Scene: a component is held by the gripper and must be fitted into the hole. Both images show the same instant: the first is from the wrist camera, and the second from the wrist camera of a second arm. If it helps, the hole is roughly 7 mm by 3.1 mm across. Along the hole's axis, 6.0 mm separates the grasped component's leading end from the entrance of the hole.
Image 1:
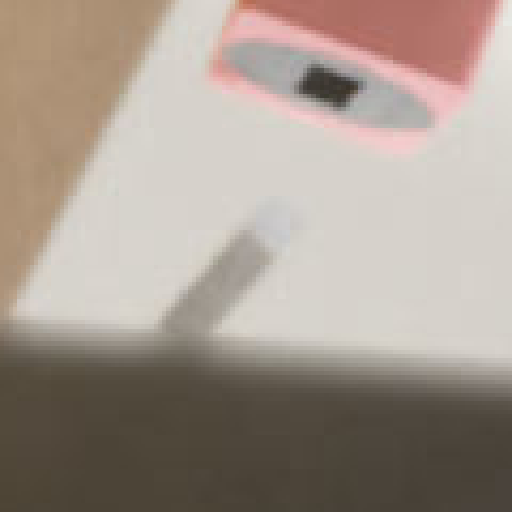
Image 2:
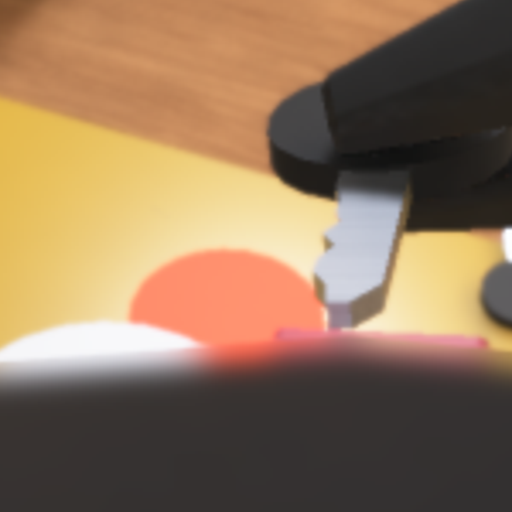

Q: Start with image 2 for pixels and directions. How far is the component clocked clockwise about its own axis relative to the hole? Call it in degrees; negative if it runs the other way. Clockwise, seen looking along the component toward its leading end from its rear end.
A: 1
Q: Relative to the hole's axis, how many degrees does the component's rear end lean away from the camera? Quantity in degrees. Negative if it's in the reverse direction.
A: 21
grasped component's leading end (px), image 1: [287, 208]
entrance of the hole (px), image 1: [328, 86]
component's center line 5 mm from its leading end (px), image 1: [229, 274]
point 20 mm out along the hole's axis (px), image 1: [199, 426]
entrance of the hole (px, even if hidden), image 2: [387, 383]
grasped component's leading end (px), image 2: [339, 315]
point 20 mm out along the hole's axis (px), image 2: [418, 195]
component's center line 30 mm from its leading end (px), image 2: [383, 158]
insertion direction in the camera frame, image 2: [-0.15, 0.86, -0.49]
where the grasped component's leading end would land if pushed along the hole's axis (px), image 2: [327, 375]
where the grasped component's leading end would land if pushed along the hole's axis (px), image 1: [325, 109]
